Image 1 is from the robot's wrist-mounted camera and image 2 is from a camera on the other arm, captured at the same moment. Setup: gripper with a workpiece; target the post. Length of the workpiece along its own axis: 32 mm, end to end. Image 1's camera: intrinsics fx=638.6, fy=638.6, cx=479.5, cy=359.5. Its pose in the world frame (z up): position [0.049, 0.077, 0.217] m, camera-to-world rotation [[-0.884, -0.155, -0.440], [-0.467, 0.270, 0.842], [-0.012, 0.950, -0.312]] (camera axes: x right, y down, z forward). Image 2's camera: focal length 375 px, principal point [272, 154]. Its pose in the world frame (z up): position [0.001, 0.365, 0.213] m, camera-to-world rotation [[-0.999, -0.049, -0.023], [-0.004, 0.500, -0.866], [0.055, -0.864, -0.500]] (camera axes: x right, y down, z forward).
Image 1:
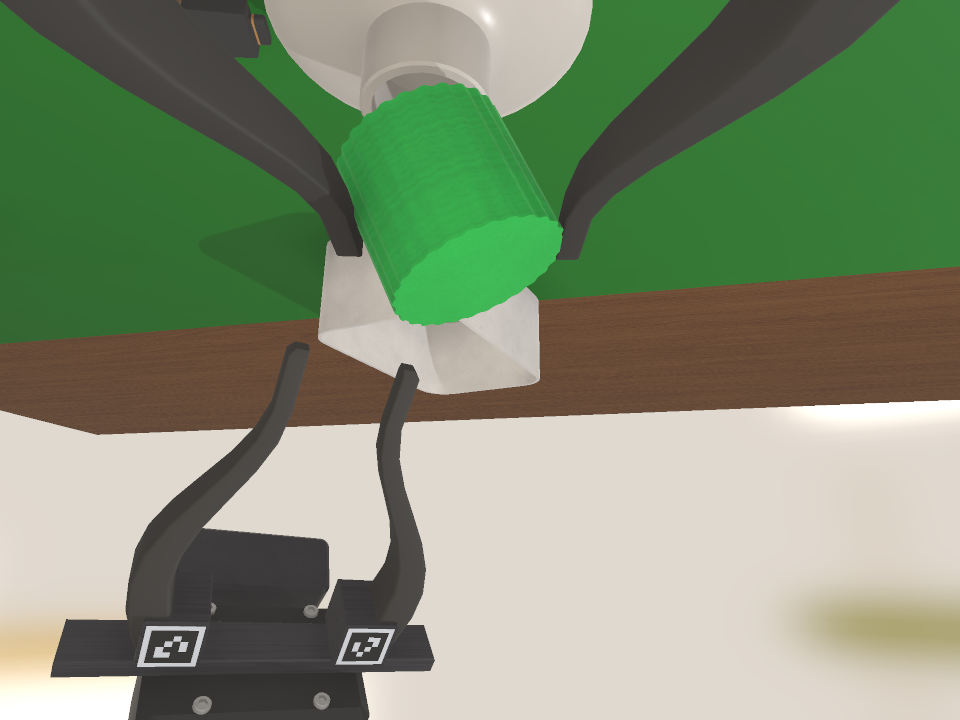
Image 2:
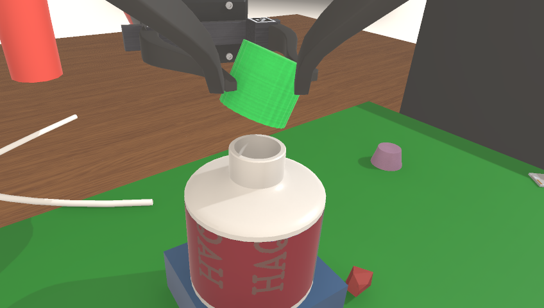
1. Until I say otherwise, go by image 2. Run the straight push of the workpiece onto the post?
No. Tilt the workpiece's back end 21 deg left and 13 deg towards the camera, pivoting on its leading end. Shift the workpiece 3.2 mm right and 6.7 mm towards the camera. Then guide it straight on.
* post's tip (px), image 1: [425, 112]
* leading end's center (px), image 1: [419, 152]
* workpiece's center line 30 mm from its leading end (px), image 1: [476, 267]
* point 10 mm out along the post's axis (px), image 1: [423, 148]
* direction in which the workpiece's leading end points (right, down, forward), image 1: [-0.40, -0.86, 0.31]
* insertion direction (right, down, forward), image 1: [0.01, -0.95, 0.31]
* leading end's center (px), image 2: [252, 112]
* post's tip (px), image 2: [257, 146]
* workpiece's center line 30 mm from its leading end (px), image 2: [276, 58]
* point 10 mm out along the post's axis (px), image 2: [258, 129]
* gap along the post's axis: 16.4 mm
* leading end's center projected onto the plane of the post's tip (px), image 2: [251, 140]
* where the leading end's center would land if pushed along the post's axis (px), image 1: [422, 89]
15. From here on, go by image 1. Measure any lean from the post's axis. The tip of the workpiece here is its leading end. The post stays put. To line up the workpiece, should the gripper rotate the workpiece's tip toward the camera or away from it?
Rotate the tip 5° toward the camera.
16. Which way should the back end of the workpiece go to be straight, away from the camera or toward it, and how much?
Away from the camera, 5 degrees.
